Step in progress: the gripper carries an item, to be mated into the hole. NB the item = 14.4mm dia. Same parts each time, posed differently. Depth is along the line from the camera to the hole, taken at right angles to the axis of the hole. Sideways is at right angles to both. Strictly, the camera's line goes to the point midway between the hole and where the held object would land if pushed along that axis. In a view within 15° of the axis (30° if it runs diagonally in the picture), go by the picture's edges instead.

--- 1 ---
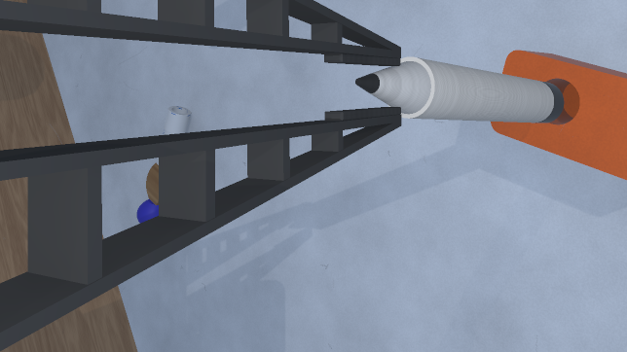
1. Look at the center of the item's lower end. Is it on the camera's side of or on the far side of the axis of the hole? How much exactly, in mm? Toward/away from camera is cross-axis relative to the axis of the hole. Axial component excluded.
2.2 mm to the camera's side

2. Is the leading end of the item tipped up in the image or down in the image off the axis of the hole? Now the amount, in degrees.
4° down
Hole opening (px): (557, 101)
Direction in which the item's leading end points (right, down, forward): [0.57, 0.07, 0.81]

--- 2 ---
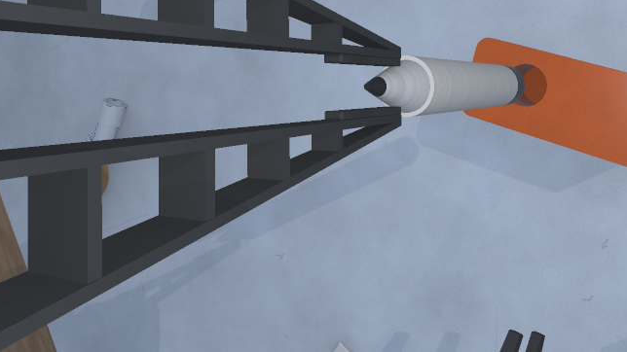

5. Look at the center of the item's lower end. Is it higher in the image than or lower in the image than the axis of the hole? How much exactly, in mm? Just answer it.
0.0 mm

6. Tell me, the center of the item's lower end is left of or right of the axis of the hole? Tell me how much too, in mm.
0.0 mm

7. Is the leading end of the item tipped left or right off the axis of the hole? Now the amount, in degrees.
0°
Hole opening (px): (525, 85)
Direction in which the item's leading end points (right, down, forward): [0.44, 0.01, 0.90]

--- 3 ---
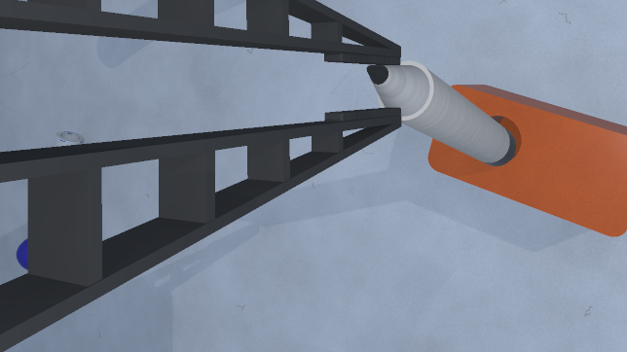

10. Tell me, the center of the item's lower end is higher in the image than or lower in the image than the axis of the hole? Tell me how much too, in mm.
2.4 mm lower

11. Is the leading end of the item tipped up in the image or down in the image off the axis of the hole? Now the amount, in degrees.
13° down
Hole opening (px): (497, 139)
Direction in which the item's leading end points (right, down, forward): [0.40, 0.26, 0.88]

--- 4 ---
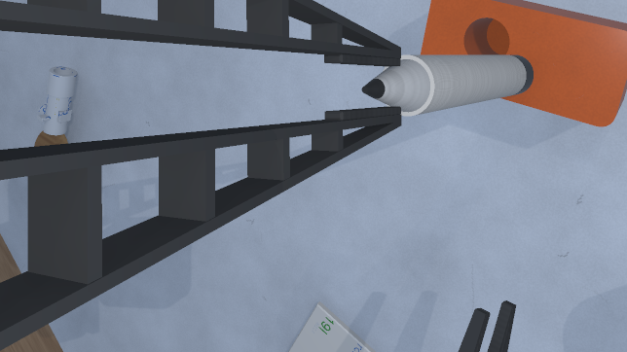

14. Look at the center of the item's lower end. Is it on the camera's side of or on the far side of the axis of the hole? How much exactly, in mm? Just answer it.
5.6 mm to the camera's side

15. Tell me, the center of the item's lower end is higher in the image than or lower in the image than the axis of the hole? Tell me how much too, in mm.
15.2 mm lower

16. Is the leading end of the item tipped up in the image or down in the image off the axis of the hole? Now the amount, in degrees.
7° down
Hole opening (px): (486, 41)
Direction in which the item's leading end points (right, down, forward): [0.47, -0.04, 0.88]

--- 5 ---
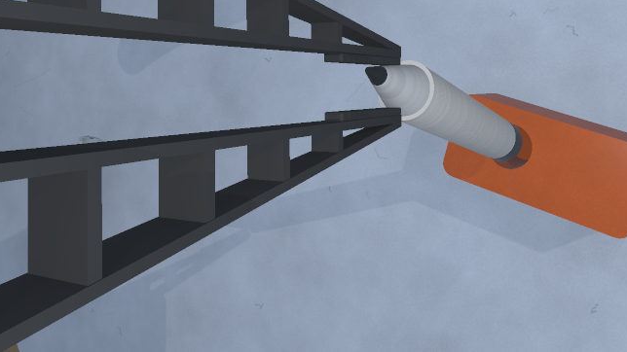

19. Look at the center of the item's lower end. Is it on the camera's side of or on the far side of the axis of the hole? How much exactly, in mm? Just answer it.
3.3 mm to the camera's side

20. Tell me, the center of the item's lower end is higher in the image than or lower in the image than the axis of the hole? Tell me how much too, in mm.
2.4 mm higher

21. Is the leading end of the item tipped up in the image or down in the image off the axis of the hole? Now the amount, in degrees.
12° down
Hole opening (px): (509, 146)
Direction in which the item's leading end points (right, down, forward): [0.42, 0.24, 0.88]

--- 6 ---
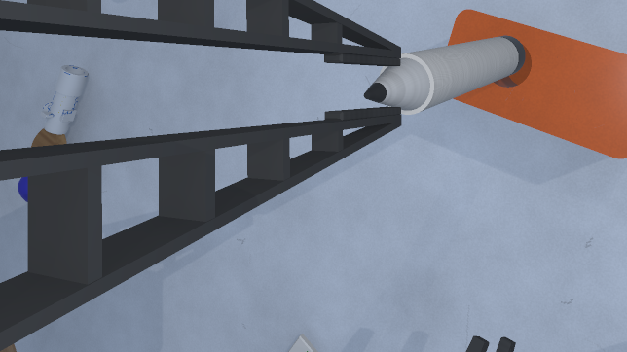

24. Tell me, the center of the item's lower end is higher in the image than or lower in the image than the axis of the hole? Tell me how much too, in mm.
2.9 mm higher

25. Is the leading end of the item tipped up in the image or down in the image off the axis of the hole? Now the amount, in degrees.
7° up
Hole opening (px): (507, 63)
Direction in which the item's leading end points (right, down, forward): [0.44, -0.12, 0.89]

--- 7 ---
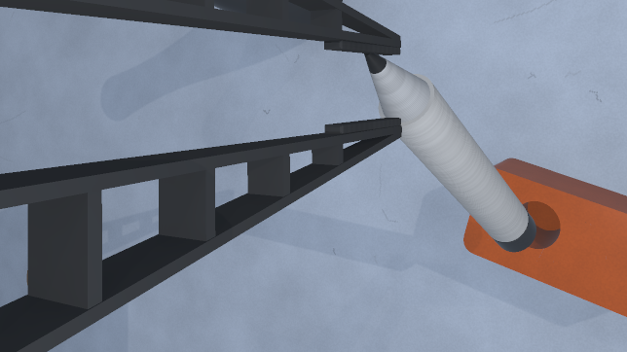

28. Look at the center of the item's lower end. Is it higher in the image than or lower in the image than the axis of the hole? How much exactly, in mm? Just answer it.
2.3 mm higher

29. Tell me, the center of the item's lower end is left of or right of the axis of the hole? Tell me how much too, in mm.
2.7 mm left

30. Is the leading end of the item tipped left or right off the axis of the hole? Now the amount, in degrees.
7° right
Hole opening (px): (536, 225)
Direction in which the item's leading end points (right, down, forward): [0.44, 0.55, 0.71]

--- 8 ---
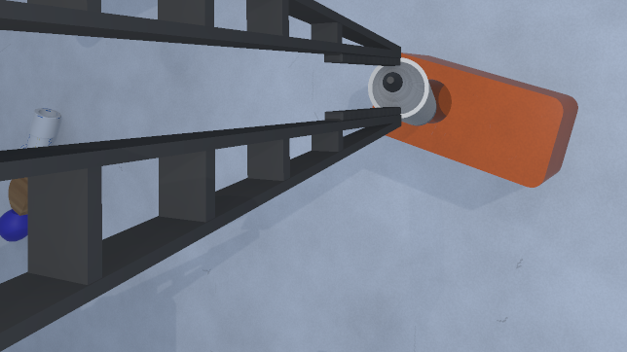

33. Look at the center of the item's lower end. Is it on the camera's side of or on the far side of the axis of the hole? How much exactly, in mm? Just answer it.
0.7 mm to the far side

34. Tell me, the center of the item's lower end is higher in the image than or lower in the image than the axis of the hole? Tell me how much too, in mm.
1.7 mm lower

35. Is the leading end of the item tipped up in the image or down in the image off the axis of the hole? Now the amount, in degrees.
3° down
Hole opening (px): (430, 101)
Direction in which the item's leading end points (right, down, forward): [0.08, 0.10, 0.99]
